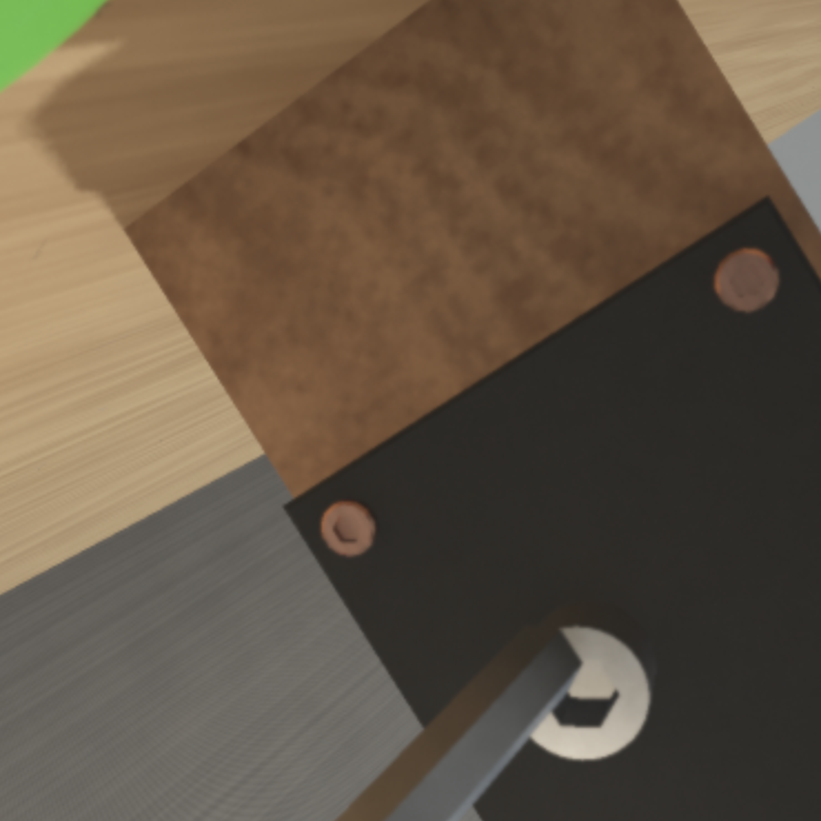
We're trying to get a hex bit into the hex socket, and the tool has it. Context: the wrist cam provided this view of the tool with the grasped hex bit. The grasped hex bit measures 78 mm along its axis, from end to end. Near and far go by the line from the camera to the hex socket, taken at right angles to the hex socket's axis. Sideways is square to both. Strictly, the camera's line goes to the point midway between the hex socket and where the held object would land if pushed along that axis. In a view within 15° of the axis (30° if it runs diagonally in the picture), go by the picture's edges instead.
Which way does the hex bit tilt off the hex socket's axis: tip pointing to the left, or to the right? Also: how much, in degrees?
Right, 11°

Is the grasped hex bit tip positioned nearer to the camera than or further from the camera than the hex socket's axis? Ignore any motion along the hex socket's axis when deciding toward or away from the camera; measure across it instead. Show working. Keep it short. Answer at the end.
Tip at [548, 656], hex socket at [579, 693]
Gap along the axis ≈ 2.1 mm
Pushed straight in, it lands at [552, 649]
Its miss has a component of 29.7 px nearer to the camera
Scale that way ≈ 10.3 px/mm
Offset = 29.7 / 10.3 = 2.9 mm
So: Nearer

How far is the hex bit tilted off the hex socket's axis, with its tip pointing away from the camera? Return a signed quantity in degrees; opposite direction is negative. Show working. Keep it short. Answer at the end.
Tip at [548, 656]
20 mm back along its center line: [443, 772]
If it were straight, that would be at [511, 733]
The difference has a component of 70.8 px further from the camera
At about 11.98 px/mm, that's 70.8 / 11.98 = 5.9 mm
Its tail end leans asin(5.9 / 20) = 17° that way, so its tip points nearer to the camera
So: -17

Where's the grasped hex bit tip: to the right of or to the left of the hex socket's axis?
Left

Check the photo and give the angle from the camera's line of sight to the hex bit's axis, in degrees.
38°

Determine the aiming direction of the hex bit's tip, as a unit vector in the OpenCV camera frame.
[0.49, -0.36, 0.79]

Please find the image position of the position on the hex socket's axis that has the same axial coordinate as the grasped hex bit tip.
[576, 701]
